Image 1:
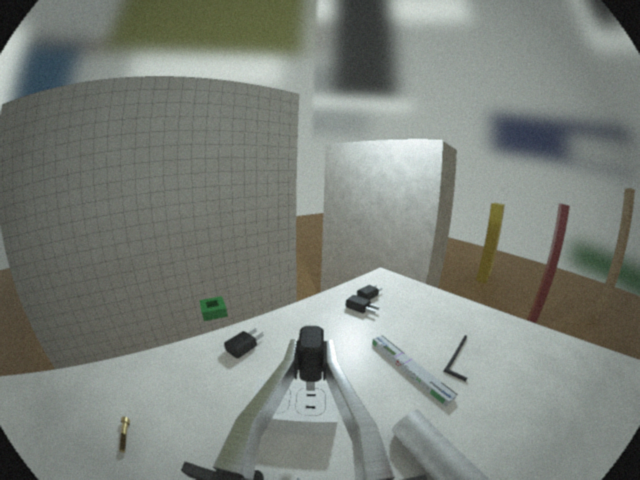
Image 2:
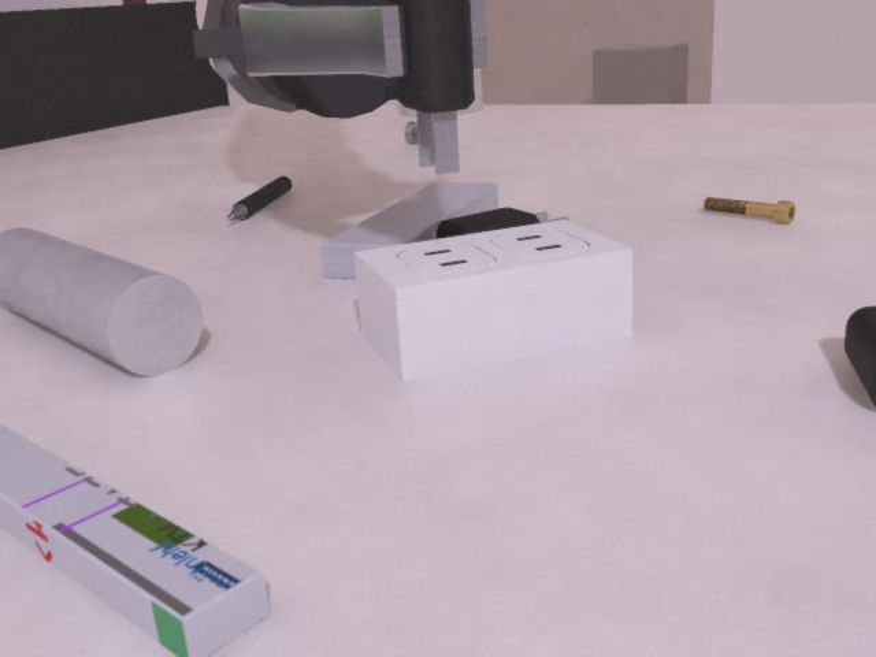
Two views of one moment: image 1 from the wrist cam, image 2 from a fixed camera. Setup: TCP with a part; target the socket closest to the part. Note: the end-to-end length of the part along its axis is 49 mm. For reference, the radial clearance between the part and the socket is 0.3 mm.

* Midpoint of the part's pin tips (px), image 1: (311, 383)
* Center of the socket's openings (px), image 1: (310, 401)
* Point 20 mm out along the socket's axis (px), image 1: (310, 387)
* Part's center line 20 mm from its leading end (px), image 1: (311, 366)
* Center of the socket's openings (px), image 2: (445, 257)
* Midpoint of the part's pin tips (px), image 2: (439, 169)
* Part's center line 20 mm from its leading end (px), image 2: (434, 93)
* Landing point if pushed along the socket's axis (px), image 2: (444, 257)
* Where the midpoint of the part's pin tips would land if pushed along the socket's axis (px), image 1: (310, 401)
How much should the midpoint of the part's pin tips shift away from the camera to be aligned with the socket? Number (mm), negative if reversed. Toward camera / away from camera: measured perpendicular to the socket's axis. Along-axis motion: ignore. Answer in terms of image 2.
0.0
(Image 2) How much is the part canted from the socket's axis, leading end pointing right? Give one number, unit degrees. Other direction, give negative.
0
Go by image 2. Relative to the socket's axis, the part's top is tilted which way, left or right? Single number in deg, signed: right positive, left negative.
0
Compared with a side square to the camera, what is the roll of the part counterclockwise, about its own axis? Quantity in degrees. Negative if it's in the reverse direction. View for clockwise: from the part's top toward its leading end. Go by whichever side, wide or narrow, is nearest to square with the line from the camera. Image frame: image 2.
20
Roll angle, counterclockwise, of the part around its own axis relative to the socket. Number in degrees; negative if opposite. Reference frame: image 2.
0
